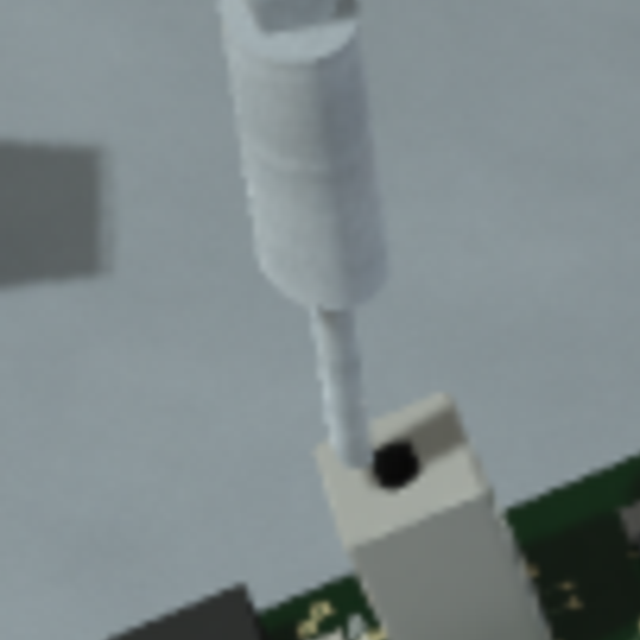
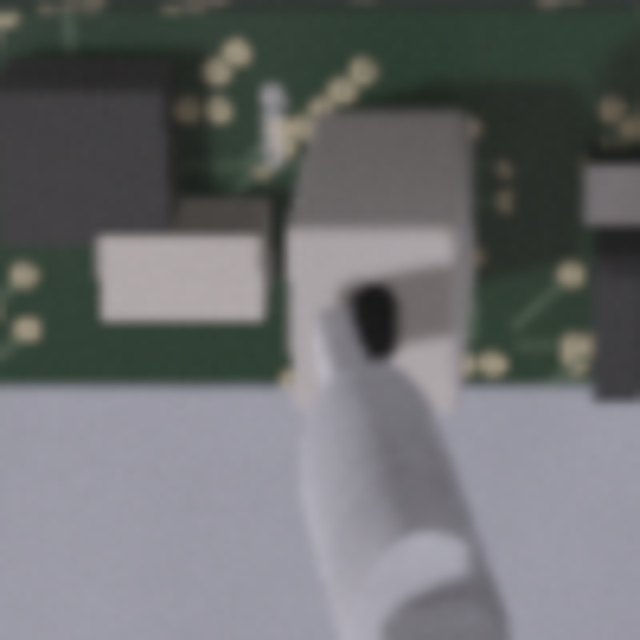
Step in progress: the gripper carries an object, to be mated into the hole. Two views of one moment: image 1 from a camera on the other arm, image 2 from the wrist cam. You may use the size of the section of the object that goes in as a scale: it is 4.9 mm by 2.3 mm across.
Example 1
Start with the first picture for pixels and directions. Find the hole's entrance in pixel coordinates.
(396, 464)

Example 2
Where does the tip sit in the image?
(352, 450)

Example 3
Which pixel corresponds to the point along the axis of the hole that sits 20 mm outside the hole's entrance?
(288, 226)

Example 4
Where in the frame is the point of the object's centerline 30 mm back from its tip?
(294, 47)

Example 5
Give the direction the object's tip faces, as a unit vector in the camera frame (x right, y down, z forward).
[0.13, 0.78, 0.62]

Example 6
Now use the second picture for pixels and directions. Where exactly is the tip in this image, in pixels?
(333, 340)

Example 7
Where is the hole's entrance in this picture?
(374, 323)

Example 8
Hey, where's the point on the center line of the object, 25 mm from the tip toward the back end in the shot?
(404, 569)

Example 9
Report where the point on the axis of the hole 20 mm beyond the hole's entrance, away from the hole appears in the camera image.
(345, 504)

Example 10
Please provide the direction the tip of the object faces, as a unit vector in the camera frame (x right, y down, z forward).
[-0.24, -0.34, 0.91]

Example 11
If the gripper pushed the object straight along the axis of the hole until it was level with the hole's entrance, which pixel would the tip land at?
(336, 321)

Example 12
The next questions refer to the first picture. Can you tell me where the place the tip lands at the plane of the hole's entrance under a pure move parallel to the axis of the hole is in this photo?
(364, 476)

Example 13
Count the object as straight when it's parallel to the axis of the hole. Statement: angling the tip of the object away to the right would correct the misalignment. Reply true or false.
true

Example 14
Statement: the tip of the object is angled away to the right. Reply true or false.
false

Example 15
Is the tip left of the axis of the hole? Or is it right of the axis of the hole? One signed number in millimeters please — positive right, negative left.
-2.2

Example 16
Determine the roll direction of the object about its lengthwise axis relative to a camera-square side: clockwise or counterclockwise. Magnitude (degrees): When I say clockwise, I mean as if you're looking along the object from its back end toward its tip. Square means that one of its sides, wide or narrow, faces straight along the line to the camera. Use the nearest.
Can't tell exactly from this view: somewhere between 1° clockwise and 35° counterclockwise. I'd look again from closer, or from another side.

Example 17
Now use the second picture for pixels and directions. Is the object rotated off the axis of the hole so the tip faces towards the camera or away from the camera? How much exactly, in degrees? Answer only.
away, 3°
